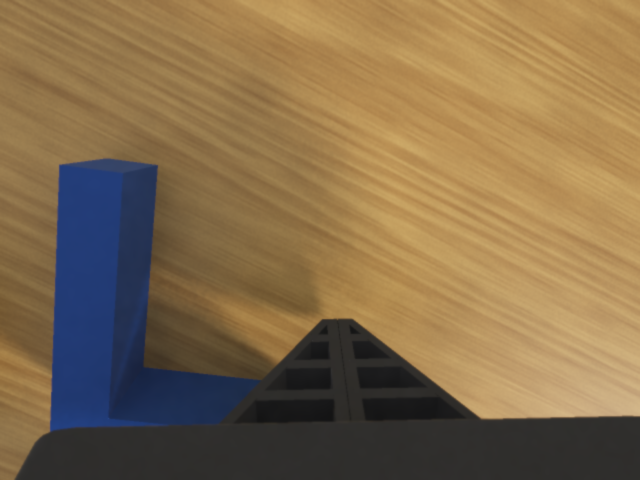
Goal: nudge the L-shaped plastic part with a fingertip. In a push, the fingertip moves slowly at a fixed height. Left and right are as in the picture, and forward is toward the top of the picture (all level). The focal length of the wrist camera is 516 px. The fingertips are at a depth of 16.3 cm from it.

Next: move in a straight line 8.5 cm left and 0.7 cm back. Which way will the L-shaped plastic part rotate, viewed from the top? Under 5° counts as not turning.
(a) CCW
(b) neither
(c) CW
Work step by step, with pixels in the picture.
The push goes from (336, 333) to (67, 358).
In the picture, it goes mostly left.
The center of mass is at (149, 353). Projected to the push's height, it's at (154, 345).
The push's line passes through the center of mass.
Pushing left, through the center of mass, slides it with almost no turn.
Answer: b
